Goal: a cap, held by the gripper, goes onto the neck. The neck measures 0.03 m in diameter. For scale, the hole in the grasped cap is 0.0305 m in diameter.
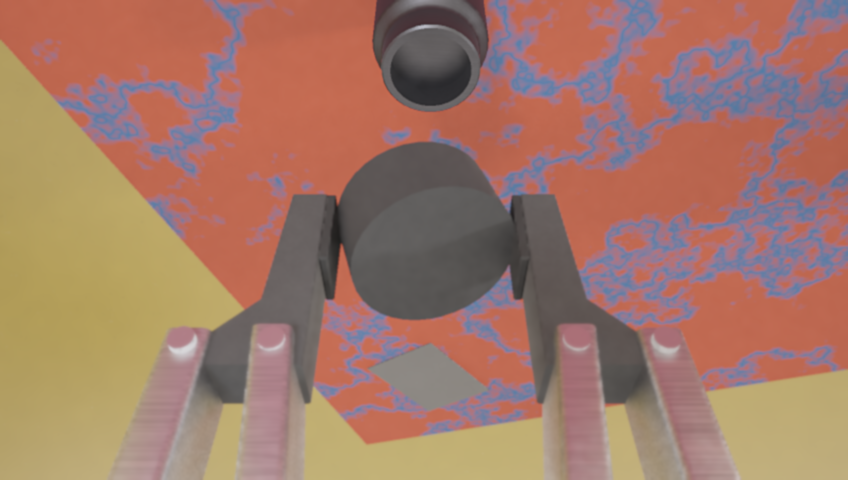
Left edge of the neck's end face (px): (383, 71)
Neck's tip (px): (430, 71)

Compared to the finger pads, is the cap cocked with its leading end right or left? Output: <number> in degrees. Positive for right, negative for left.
-15
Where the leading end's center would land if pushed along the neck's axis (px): (416, 56)
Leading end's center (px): (413, 209)
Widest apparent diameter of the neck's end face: 95 px
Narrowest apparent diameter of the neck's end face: 83 px

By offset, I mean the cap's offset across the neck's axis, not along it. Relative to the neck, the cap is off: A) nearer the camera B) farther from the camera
A

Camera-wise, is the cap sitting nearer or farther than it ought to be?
nearer
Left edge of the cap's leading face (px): (336, 222)
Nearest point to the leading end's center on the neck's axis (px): (432, 225)
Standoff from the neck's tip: 64.7 mm

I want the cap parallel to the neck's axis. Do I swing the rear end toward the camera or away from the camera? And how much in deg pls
Away, 8 degrees

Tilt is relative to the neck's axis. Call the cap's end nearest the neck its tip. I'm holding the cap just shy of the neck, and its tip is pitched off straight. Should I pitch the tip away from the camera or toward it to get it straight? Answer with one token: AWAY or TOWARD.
TOWARD

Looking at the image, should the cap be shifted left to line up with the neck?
No

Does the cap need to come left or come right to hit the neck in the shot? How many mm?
Right, 4.4 mm
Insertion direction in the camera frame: [0.00, -0.73, 0.68]
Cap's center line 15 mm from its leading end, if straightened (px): (412, 259)
